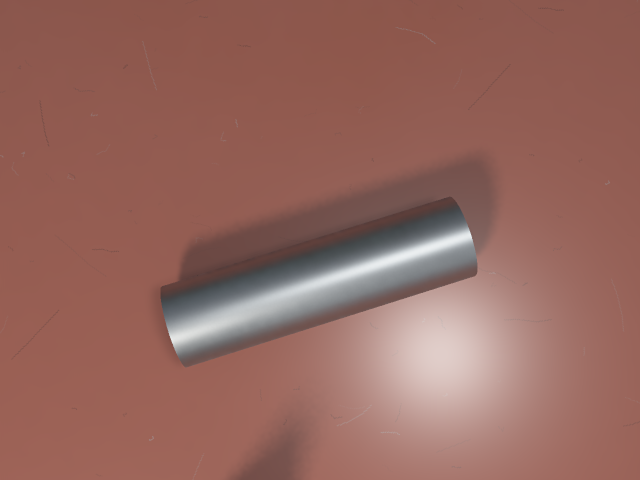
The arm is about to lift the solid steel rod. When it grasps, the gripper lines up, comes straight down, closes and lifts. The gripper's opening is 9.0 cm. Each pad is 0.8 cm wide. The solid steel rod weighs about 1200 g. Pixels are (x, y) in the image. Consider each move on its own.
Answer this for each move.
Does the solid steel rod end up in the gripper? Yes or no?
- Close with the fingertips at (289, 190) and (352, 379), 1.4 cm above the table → Yes
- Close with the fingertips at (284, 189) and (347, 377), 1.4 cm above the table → Yes
